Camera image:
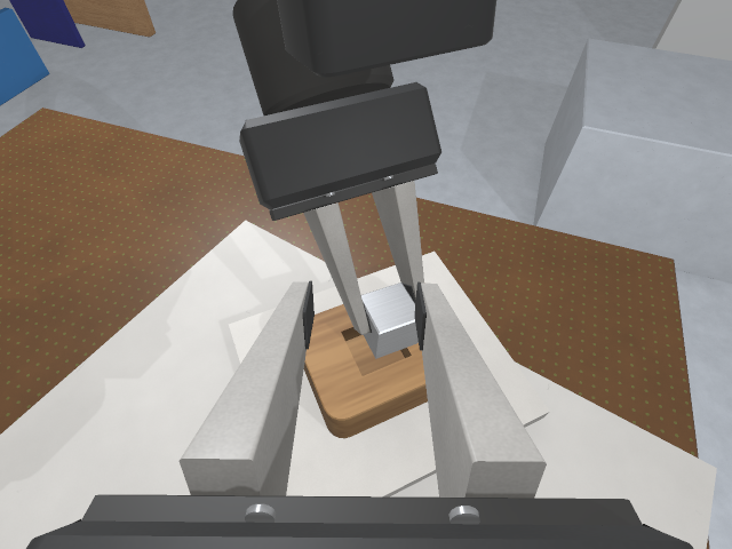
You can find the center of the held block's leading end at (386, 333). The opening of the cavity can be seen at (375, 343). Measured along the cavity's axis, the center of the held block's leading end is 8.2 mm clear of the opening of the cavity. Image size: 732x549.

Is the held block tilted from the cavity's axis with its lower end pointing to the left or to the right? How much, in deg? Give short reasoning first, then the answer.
Lower end at (386, 333)
20 mm back along its center line: (389, 314)
If it were straight, that would be at (388, 316)
The difference has a component of 0.9 px to the right
At about 1.69 px/mm, that's 0.9 / 1.69 = 0.5 mm
Its top leans asin(0.5 / 20) = 1° that way, so its lower end points to the left
So: left, 1 degree
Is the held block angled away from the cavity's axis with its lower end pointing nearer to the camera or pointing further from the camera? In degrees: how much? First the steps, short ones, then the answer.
Lower end at (386, 333)
20 mm back along its center line: (389, 314)
If it were straight, that would be at (388, 316)
The difference has a component of 1.8 px further from the camera
At about 1.43 px/mm, that's 1.8 / 1.43 = 1.3 mm
Its top leans asin(1.3 / 20) = 4° that way, so its lower end points nearer to the camera
So: nearer, 4 degrees
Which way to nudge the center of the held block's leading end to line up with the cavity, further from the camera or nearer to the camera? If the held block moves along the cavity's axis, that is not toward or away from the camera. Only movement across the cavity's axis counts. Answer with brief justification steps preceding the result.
Lower end at (386, 333), cavity at (375, 343)
Gap along the axis ≈ 8.2 mm
Pushed straight in, it lands at (386, 339)
Its miss has a component of 4.8 px further from the camera
Scale that way ≈ 1.38 px/mm
Offset = 4.8 / 1.38 = 3.5 mm
So: nearer
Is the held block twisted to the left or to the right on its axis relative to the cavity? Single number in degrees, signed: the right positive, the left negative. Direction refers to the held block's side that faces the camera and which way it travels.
-1
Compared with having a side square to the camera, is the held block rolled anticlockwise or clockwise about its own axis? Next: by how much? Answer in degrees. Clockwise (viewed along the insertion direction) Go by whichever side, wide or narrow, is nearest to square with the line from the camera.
anticlockwise, 33 degrees
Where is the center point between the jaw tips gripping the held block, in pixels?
(391, 321)
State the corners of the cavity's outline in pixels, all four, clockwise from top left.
(340, 331), (387, 313), (411, 355), (362, 376)
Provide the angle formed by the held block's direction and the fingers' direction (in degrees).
42 degrees
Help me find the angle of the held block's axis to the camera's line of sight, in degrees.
33 degrees
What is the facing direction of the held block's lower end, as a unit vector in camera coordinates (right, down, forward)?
[-0.05, 0.65, 0.76]
